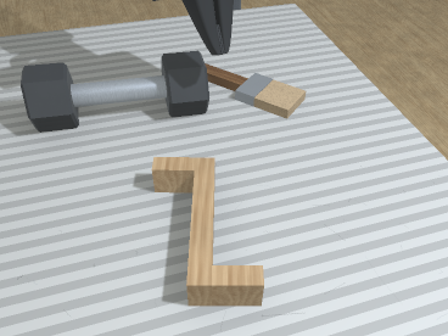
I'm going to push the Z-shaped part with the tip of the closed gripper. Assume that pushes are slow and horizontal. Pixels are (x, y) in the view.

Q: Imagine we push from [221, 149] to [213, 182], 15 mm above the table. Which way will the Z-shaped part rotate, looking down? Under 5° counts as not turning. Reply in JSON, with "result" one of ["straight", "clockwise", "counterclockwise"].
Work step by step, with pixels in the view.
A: In the view, it goes mostly down.
The center of mass is at [202, 224].
The push's line passes through the center of mass.
Pushing down, through the center of mass, slides it with almost no turn.
Answer: {"result": "straight"}
